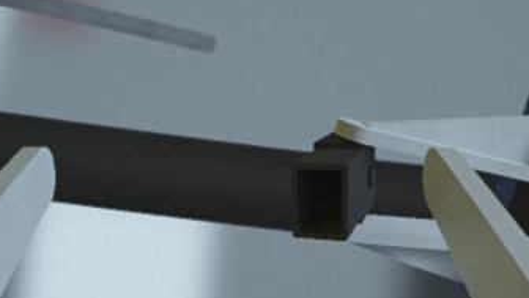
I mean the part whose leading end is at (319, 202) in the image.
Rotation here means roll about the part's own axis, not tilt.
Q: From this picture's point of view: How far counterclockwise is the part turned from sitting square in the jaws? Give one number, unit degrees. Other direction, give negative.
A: 18.0
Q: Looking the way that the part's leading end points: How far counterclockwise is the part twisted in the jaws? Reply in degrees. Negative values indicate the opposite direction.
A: -18.0
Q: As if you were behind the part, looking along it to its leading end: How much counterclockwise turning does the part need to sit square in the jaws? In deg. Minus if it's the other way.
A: 18.0
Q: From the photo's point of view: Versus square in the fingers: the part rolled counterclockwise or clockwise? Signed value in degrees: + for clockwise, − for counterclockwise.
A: -18.0
